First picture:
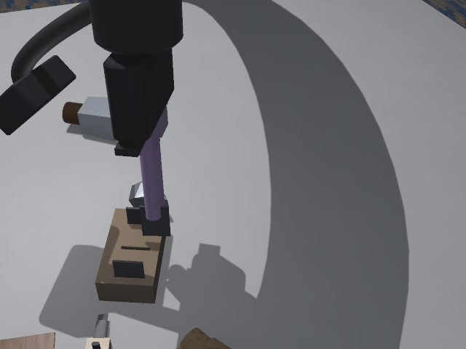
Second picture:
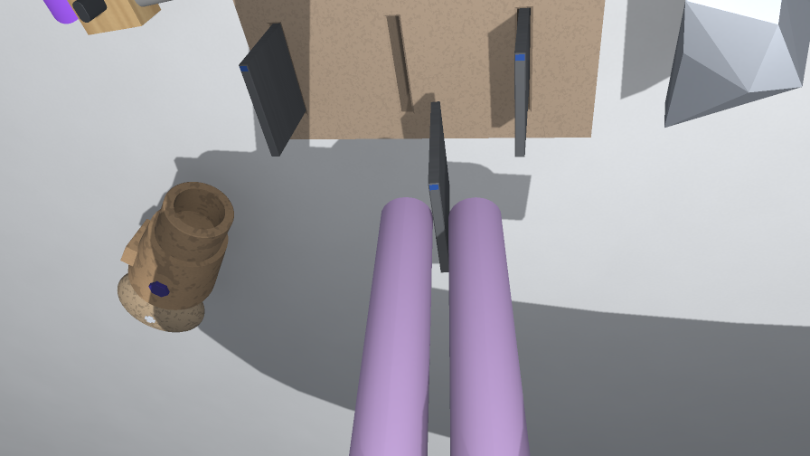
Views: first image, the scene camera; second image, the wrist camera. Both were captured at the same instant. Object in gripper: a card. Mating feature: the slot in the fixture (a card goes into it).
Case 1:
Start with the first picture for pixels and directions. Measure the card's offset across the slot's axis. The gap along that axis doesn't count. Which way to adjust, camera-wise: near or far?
Near.

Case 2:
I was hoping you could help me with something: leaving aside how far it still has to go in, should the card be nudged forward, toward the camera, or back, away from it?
forward

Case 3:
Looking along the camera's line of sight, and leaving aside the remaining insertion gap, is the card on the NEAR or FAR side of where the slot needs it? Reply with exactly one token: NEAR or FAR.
FAR

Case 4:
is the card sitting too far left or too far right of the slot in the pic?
too far right

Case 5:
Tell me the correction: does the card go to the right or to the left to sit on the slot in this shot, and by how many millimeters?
To the left, 18.8 millimeters

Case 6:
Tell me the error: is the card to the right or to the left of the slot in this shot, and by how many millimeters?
To the right, 18.8 millimeters

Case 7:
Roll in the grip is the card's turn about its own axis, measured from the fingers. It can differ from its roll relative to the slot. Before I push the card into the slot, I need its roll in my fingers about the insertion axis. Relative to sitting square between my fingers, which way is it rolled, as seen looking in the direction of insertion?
Counterclockwise

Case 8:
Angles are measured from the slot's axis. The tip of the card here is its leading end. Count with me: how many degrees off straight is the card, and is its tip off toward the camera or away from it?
8 degrees, toward the camera.

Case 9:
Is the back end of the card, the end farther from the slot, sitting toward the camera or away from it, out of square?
Away from it
